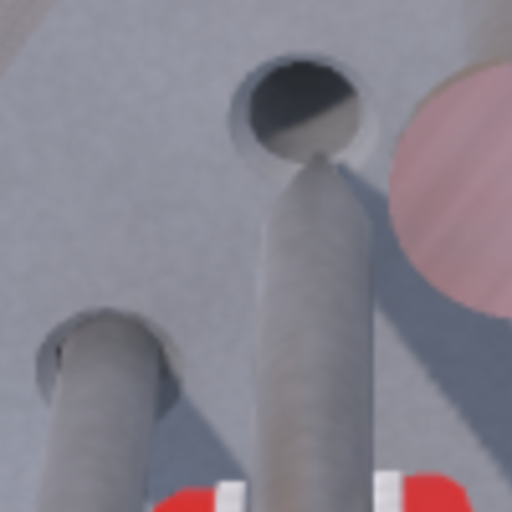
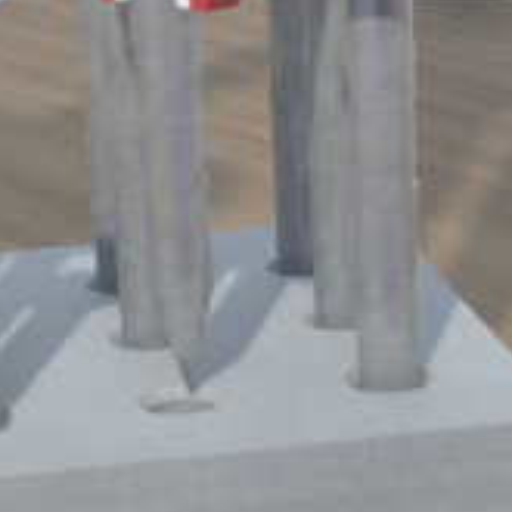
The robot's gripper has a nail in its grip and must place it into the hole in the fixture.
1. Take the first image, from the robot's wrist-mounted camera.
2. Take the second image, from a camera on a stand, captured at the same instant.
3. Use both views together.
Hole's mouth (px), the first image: (304, 121)
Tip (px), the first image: (319, 157)
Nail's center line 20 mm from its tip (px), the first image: (313, 351)
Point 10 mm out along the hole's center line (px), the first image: (299, 211)
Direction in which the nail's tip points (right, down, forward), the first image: [-0.05, -0.42, 0.90]
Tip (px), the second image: (187, 380)
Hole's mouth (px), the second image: (181, 399)
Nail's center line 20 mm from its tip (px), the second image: (173, 158)
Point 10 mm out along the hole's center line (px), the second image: (175, 290)
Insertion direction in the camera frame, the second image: [0.05, 0.94, 0.35]
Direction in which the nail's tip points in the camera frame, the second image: [0.06, 0.94, 0.34]
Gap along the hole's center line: 1.2 mm
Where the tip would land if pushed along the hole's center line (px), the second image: (188, 393)
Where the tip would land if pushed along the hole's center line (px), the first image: (319, 147)
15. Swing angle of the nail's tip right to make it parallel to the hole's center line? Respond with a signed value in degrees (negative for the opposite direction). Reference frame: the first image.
0.5
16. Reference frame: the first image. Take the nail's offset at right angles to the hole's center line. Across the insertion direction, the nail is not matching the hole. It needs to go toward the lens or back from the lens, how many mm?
Toward the lens, 1.5 mm.
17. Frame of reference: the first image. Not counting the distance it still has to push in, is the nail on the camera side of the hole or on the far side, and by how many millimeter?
On the far side, 1.5 mm.
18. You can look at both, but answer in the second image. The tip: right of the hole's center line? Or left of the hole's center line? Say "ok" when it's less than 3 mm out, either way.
ok
